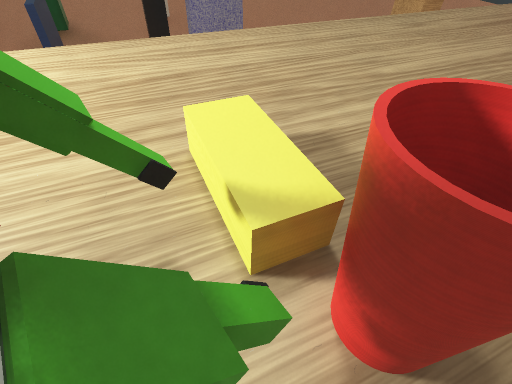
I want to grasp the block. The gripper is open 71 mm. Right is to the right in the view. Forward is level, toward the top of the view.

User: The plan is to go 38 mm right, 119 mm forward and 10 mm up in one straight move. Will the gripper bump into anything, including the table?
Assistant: No
